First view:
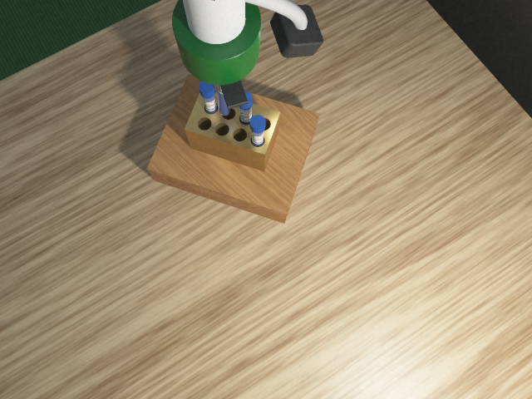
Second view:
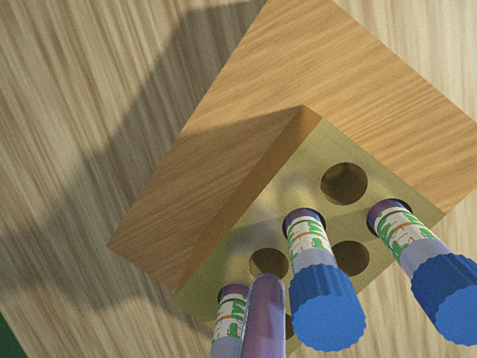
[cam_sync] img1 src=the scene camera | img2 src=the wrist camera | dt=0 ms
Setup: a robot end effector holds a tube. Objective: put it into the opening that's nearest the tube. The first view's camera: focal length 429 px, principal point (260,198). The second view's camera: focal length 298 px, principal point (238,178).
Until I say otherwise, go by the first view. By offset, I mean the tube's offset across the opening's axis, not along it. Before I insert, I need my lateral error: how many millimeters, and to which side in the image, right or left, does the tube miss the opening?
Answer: 5.2 mm, left

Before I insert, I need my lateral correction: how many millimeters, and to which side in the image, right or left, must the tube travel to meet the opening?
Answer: 5.2 mm, right

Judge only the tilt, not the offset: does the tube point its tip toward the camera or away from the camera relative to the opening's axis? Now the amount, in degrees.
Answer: Toward, 4 degrees

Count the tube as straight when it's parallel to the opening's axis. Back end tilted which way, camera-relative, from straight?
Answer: Away from the camera.

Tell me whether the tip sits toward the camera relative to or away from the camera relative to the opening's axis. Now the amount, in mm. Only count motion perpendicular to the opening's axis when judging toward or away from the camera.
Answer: Toward, 0.3 mm

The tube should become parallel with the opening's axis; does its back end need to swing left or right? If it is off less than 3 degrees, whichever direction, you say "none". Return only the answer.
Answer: Left

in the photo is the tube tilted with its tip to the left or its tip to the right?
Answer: left

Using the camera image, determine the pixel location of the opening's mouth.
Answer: (228,113)

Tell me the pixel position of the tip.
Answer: (224,111)

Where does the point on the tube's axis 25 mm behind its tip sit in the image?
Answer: (224,100)

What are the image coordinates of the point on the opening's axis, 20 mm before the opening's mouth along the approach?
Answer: (227,105)

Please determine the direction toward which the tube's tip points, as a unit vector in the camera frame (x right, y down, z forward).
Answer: [-0.09, 0.36, 0.93]

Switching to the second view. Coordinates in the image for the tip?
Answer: (267,287)

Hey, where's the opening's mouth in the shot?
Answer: (268,265)

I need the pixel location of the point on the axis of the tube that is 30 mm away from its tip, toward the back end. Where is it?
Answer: (262,338)

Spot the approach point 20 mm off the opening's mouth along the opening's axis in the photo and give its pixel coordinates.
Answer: (268,296)

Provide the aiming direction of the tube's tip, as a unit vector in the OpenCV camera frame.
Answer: [0.14, -0.21, 0.97]

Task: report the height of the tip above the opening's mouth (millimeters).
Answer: 7.8 mm

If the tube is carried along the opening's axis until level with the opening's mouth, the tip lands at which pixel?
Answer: (267,275)

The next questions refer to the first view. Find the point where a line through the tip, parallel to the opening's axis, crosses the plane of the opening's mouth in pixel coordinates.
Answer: (224,114)
